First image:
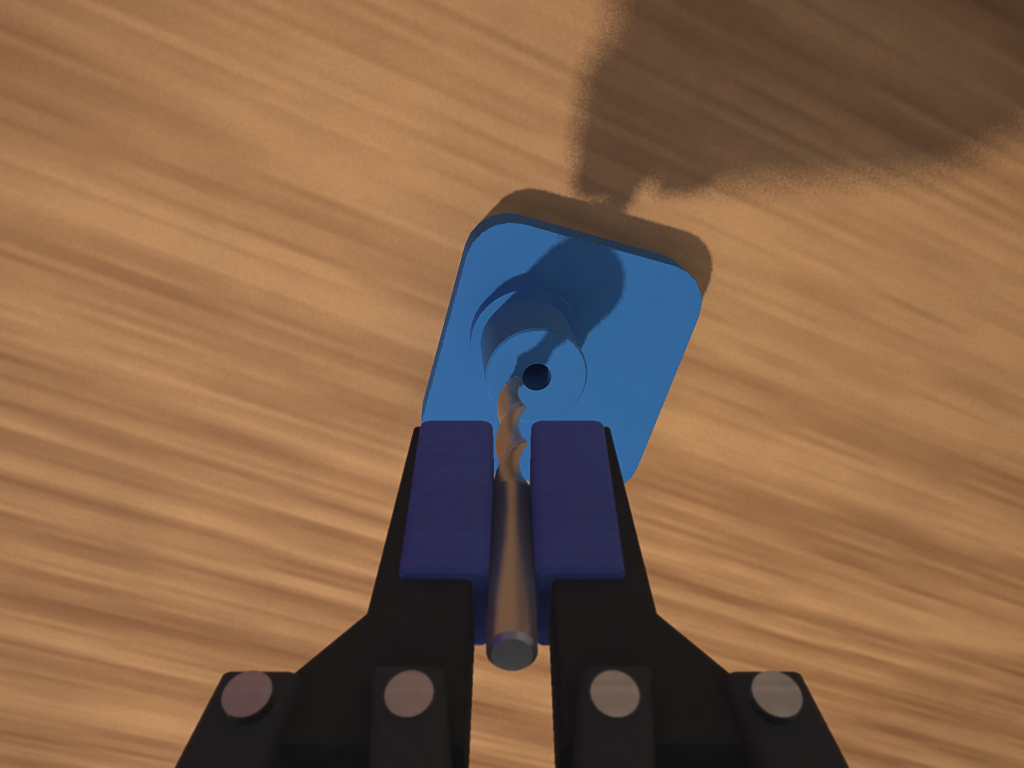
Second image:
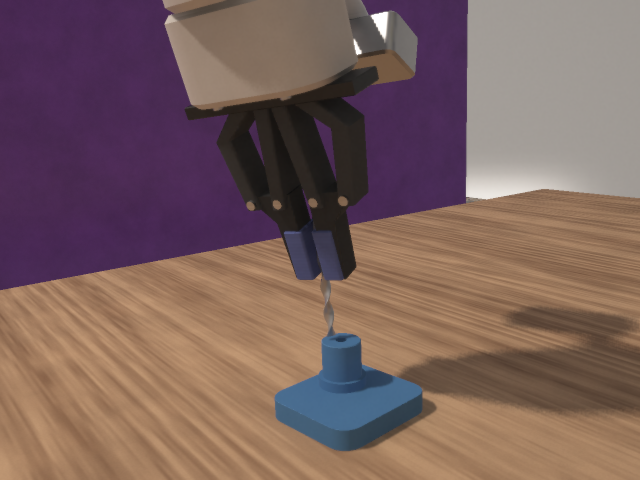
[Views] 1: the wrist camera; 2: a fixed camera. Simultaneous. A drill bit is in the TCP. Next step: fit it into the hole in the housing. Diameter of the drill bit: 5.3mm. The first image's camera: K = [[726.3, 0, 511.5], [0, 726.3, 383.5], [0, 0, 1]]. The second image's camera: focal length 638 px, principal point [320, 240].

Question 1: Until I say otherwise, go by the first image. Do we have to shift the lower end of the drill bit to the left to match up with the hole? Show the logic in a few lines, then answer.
Leading end at [511, 387], hole at [536, 377]
Gap along the axis ≈ 1.9 mm
Pushed straight in, it lands at [511, 383]
Its miss has a component of 26.6 px to the left
Scale that way ≈ 5.36 px/mm
Offset = 26.6 / 5.36 = 5.0 mm
Final answer: No

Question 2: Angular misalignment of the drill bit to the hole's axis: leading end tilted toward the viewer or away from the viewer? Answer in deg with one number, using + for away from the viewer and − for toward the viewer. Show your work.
Leading end at [511, 387]
50 mm back along its center line: [511, 553]
If it were straight, that would be at [549, 556]
The difference has a component of 11.4 px toward the viewer
At about 6.7 px/mm, that's 11.4 / 6.7 = 1.7 mm
Its back end leans asin(1.7 / 50) = 2° that way, so its leading end points away from the viewer
Final answer: 2

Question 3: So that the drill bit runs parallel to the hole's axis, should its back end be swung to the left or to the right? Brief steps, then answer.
Leading end at [511, 387]
50 mm back along its center line: [511, 553]
If it were straight, that would be at [549, 556]
The difference has a component of 35.3 px to the left
At about 8.24 px/mm, that's 35.3 / 8.24 = 4.3 mm
Its back end leans asin(4.3 / 50) = 5° that way, so its leading end points to the right
Final answer: Right

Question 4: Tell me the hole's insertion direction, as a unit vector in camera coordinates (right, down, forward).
[-0.09, -0.41, 0.91]

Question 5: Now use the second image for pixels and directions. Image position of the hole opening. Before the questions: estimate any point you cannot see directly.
[341, 339]

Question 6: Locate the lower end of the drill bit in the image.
[331, 335]

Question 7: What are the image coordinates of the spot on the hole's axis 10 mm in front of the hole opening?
[340, 320]

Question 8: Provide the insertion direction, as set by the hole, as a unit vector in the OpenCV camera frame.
[0.04, 0.98, 0.21]

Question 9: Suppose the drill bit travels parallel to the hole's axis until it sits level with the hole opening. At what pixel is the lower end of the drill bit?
[331, 339]

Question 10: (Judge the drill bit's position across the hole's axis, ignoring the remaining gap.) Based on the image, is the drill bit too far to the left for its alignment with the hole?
Yes

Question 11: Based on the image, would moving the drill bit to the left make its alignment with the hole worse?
Yes

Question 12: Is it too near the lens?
No

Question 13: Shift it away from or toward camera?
Toward
